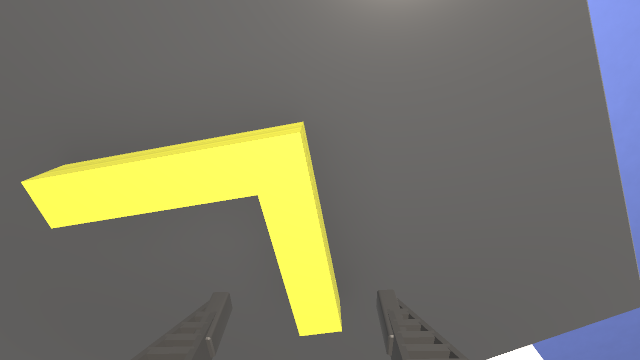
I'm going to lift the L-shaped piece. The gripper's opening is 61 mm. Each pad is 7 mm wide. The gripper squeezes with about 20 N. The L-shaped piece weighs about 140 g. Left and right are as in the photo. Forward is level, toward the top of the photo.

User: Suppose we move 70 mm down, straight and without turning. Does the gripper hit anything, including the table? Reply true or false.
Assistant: true
